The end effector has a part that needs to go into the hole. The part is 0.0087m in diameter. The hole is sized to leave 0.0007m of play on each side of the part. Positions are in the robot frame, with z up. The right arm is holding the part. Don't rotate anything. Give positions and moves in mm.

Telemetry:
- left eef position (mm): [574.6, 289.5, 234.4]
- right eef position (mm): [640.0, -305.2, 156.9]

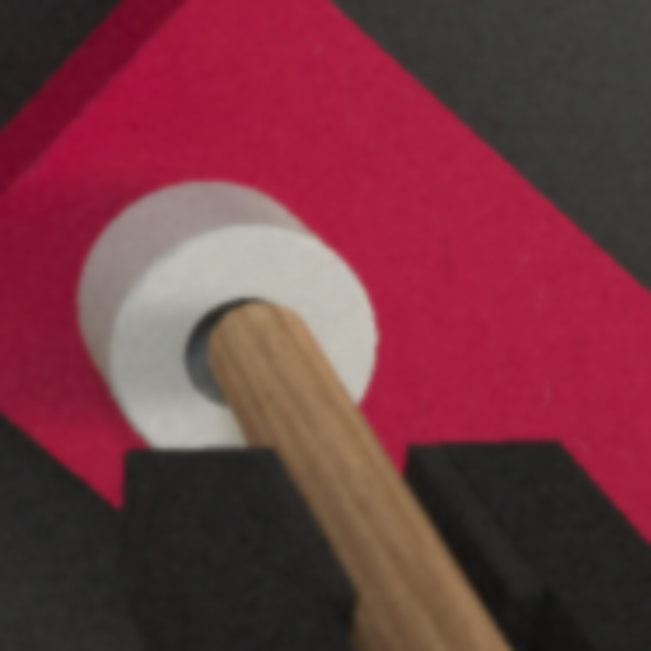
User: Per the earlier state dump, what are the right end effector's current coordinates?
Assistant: [640.0, -305.2, 156.9]
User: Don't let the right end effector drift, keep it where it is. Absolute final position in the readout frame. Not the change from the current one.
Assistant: [640.0, -305.2, 156.9]
